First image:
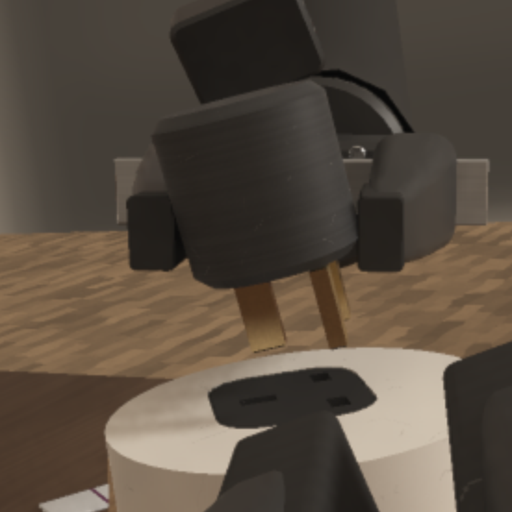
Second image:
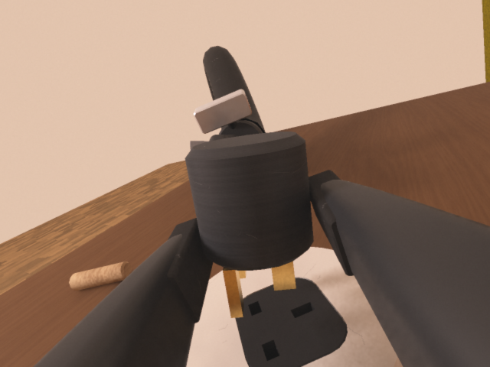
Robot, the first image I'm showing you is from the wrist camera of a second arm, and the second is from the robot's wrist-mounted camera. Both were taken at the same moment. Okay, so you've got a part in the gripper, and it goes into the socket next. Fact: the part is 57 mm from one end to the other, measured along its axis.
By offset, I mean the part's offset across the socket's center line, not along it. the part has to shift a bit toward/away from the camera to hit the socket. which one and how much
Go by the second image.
toward, 1.9 mm
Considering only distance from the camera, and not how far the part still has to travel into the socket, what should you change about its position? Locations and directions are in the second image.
Move it closer to the camera
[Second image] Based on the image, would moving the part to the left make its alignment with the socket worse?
Yes
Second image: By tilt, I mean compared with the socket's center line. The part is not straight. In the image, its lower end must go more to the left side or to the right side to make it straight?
right
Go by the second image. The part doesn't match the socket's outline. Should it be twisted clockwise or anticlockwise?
anticlockwise
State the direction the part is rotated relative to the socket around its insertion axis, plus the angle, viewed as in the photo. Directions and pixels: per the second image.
clockwise, 15°
